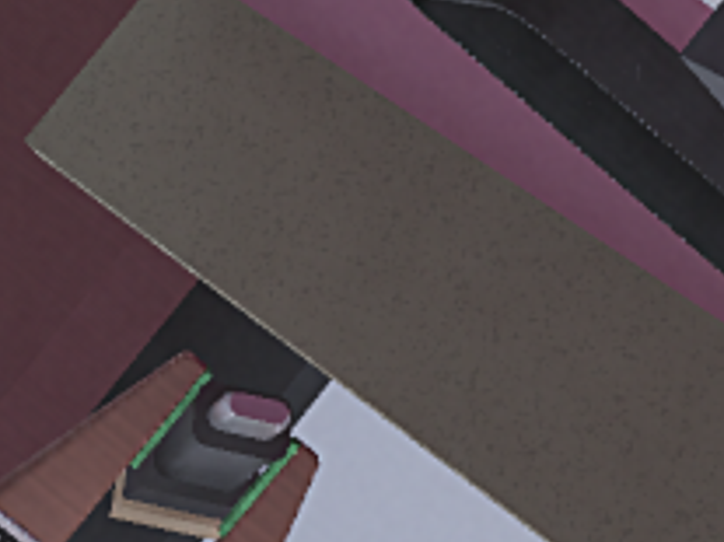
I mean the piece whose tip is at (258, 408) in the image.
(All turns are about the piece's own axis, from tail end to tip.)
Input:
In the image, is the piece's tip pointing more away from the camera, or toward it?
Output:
Toward

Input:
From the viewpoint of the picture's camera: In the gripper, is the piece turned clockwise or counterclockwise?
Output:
Counterclockwise

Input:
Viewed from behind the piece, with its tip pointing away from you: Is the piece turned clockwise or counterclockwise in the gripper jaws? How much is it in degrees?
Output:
Clockwise, 26°
